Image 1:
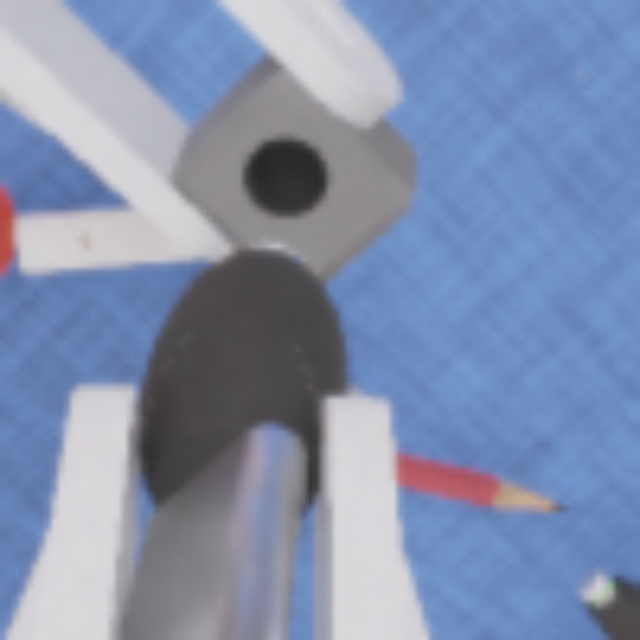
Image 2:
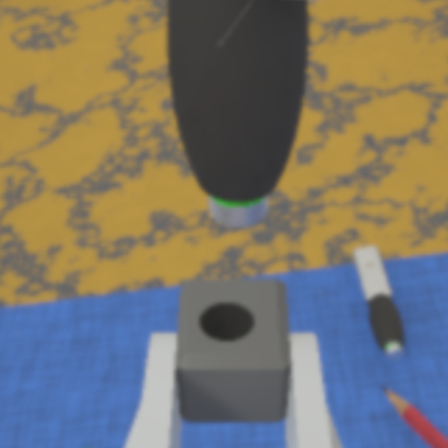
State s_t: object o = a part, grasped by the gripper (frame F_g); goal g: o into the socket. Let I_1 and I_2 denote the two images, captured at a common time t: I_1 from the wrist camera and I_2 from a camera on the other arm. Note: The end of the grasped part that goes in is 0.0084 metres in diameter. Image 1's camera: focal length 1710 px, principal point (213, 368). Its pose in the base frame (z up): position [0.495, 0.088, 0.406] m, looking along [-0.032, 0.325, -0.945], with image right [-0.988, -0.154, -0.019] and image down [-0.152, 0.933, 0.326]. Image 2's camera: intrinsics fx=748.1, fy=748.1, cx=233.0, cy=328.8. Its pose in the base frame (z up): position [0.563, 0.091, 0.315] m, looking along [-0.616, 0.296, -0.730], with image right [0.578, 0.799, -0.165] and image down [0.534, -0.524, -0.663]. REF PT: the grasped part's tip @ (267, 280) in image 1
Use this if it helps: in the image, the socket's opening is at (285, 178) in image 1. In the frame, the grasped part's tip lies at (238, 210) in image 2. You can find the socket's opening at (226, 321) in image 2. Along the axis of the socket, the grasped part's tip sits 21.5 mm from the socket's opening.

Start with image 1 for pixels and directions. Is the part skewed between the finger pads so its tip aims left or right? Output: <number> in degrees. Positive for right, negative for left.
4

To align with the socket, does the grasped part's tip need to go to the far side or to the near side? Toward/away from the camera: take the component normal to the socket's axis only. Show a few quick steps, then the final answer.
Image 1: tip at (267, 280), socket at (285, 178)
Image 2: tip at (238, 210), socket at (226, 321)
Let g be the gap along the axis, d the offset away from image 1's camera, and s the offset to the right in image 1
s ≈ 0.4 mm
In image 1 it looks 10.0 mm out along the axis: 0.36 g + 0.93 d = 10.0
In image 2 it looks 16.2 mm out along the axis: 0.7 g + 0.38 d + 0.6 s = 16.2
Solving: g = 21.5 mm, d = 2.4 mm
Answer: Near side

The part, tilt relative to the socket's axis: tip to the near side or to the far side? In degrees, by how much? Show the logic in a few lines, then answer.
Tip at (267, 280)
50 mm back along its center line: (212, 564)
If it were straight, that would be at (203, 564)
The difference has a component of 1.5 px to the near side
At about 11.8 px/mm, that's 1.5 / 11.8 = 0.1 mm
Its tail end leans asin(0.1 / 50) = 0° that way
Answer: 0°
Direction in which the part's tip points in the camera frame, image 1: [0.11, -0.45, 0.89]
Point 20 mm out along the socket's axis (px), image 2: (225, 225)
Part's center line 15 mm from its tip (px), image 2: (237, 117)
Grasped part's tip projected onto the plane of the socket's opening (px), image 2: (237, 313)
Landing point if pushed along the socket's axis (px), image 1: (284, 200)
